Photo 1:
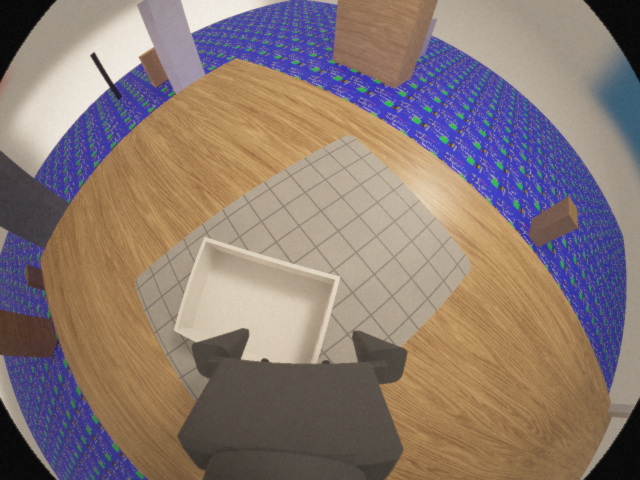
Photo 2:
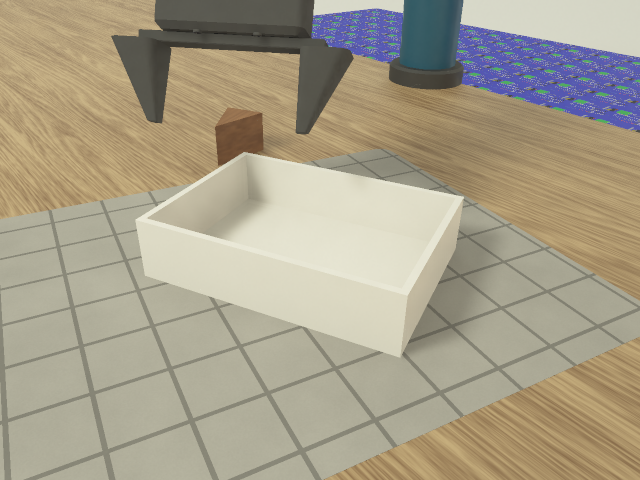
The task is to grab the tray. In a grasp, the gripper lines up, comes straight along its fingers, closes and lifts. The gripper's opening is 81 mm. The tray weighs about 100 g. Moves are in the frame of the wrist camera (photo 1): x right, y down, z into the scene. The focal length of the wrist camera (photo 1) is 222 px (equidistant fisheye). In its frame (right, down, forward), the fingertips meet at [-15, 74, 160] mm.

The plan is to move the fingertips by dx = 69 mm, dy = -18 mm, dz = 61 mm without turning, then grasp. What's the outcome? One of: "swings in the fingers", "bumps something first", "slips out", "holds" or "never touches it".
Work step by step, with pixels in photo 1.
Open fingertips: [332, 294] and [406, 291]
Their height above the table: 21 mm
Way in: a finger hits the tray at [332, 303].
Answer: bumps something first

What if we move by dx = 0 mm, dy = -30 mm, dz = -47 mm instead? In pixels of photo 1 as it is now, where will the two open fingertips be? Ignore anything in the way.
[221, 316] and [365, 320]

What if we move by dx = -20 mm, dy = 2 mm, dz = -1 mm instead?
[226, 332] and [326, 337]
